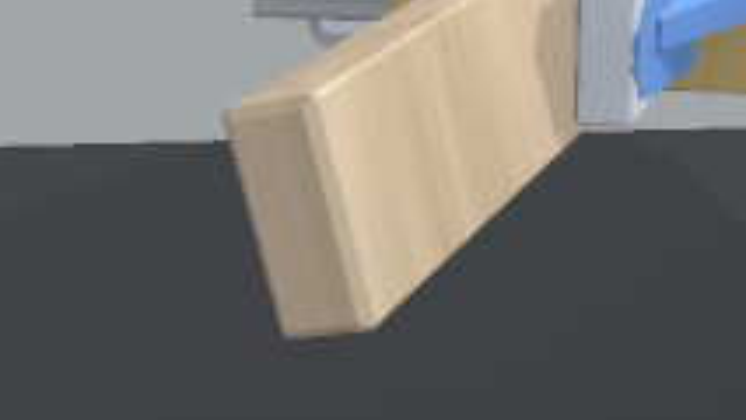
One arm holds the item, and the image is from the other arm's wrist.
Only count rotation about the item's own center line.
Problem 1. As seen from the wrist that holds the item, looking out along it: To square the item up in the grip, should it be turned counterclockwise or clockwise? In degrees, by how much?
counterclockwise, 13.6°

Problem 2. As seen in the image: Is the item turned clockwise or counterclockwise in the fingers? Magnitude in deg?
counterclockwise, 13.6°

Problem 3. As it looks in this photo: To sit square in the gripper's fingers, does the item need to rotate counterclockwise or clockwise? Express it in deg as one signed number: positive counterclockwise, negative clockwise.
-13.6
